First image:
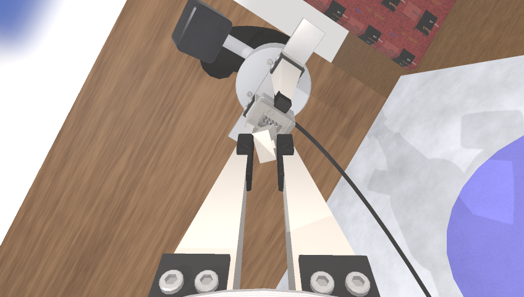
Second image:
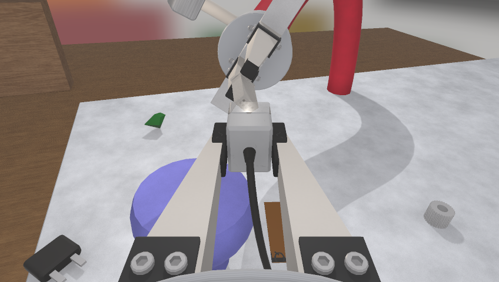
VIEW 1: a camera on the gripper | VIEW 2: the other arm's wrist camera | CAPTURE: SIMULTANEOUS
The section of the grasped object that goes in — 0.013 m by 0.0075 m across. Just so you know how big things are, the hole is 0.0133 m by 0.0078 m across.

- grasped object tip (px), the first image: (270, 137)
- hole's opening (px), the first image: (269, 125)
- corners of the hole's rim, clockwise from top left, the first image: (264, 114), (282, 126), (275, 136), (257, 125)
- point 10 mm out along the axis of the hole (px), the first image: (269, 131)
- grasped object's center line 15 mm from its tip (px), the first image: (266, 143)
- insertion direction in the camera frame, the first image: [0.05, -0.42, 0.91]
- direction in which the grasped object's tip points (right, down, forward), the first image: [0.16, -0.22, 0.96]
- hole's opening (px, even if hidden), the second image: (249, 124)
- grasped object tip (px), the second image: (246, 105)
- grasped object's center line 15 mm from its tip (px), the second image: (243, 89)
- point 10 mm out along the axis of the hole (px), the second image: (249, 114)
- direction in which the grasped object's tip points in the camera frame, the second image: [0.11, 0.71, -0.69]
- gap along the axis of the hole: 21.2 mm
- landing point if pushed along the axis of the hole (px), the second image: (246, 124)
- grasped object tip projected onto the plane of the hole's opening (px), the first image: (271, 123)
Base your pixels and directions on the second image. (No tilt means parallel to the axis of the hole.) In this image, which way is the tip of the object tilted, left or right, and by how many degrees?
Right, 6 degrees
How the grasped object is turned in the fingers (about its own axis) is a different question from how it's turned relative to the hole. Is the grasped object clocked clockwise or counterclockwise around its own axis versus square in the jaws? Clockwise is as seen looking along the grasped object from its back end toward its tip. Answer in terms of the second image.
counterclockwise
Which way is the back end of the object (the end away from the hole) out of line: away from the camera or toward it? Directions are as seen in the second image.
Toward it
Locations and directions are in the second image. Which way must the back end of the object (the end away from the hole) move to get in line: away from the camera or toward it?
Away from the camera
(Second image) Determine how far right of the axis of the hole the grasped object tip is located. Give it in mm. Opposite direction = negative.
-1.7
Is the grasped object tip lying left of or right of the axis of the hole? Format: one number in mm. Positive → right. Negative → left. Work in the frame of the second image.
-1.7
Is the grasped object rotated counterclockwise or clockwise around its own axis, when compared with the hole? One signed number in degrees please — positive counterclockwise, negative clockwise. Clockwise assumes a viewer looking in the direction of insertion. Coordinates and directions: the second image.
-41
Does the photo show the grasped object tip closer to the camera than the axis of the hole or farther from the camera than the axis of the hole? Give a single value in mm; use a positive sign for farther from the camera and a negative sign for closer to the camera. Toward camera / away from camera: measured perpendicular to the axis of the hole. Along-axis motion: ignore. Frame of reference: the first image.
-1.4
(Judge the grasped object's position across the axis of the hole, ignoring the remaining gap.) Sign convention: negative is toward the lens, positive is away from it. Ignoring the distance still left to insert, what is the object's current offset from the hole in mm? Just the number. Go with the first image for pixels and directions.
-1.4
